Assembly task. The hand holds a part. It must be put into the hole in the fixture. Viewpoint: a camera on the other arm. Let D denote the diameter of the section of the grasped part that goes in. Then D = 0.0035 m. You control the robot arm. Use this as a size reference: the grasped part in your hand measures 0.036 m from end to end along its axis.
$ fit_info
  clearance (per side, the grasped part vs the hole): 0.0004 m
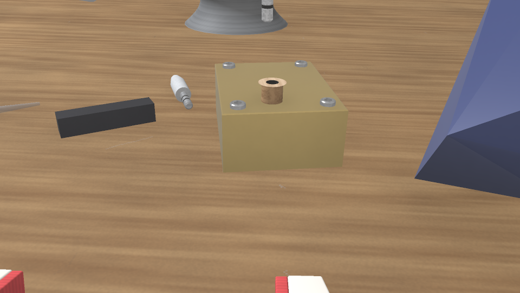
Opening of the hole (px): (272, 82)
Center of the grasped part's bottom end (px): (267, 21)
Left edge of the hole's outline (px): (265, 82)
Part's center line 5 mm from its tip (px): (267, 4)
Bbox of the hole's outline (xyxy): [265, 80, 278, 84]
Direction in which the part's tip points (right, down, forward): [0.00, 0.86, 0.51]
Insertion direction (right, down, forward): [-0.02, 0.89, 0.46]
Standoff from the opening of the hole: 19.9 mm
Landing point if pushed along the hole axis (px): (265, 82)
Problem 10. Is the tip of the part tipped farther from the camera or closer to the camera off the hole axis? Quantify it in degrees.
Farther, 3°
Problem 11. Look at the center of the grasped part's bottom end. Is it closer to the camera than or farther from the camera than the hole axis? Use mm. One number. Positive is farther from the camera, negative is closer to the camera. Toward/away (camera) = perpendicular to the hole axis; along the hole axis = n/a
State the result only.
-0.4
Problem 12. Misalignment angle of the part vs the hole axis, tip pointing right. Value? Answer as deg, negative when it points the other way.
1
